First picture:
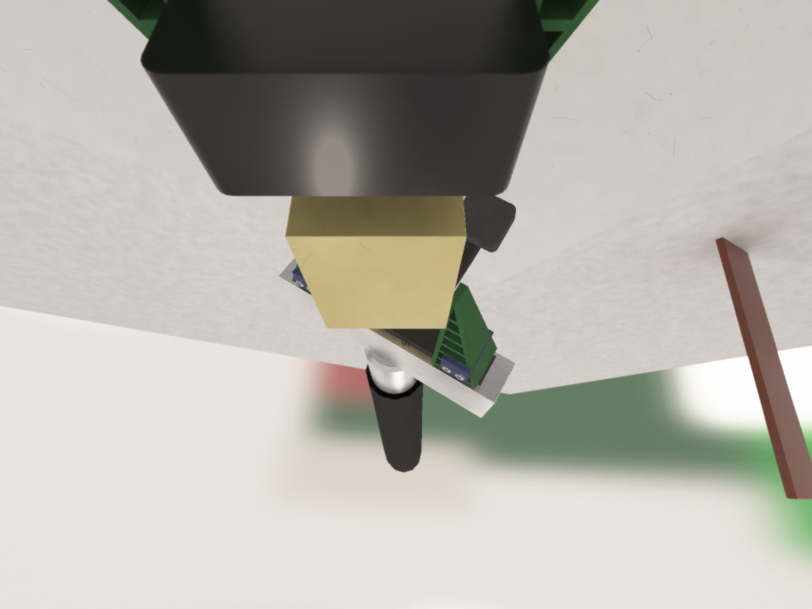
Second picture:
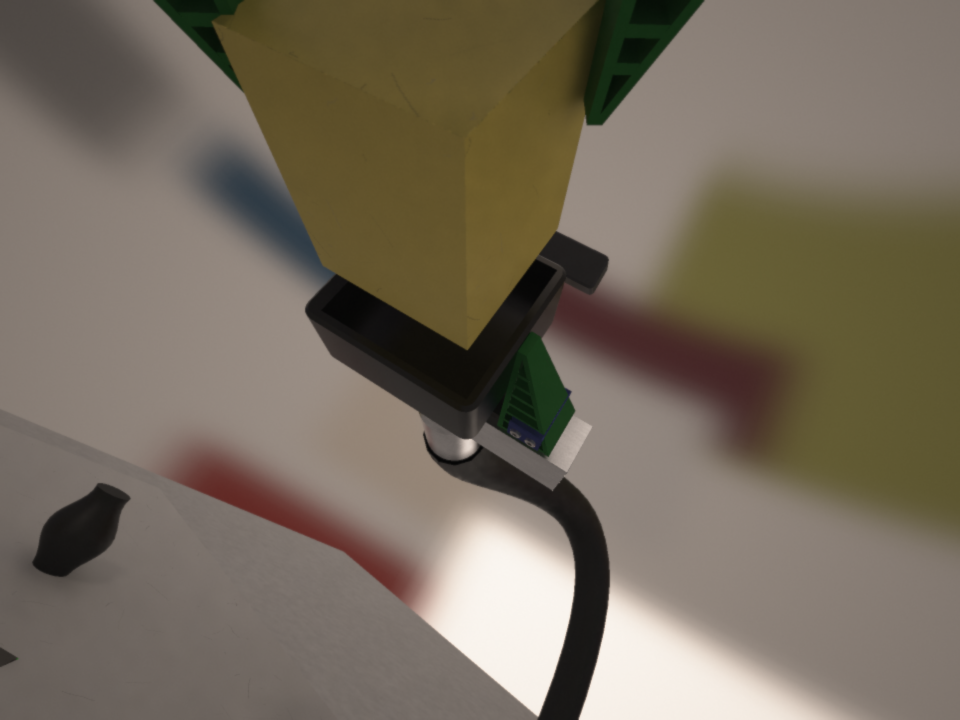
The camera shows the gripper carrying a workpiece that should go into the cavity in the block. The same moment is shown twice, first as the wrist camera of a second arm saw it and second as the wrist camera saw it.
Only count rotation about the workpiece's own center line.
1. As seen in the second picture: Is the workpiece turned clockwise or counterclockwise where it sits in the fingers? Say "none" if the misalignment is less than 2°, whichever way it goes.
clockwise
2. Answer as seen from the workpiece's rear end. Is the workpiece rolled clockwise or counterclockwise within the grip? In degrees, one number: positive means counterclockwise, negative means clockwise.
-31.8
